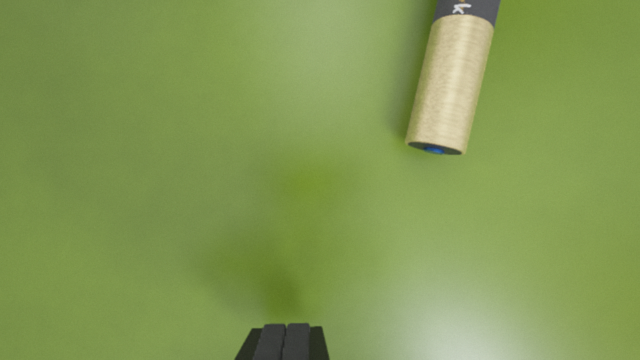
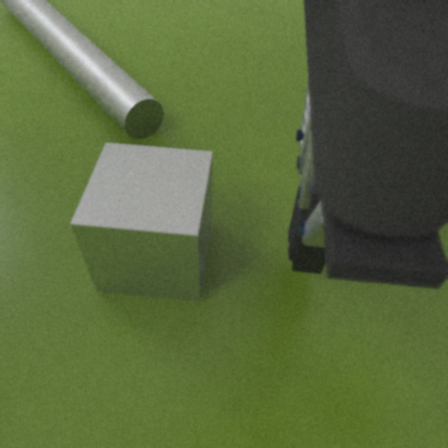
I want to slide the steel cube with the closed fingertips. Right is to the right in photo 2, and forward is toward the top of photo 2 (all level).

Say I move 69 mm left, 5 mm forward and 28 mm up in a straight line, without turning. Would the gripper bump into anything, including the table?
Yes.
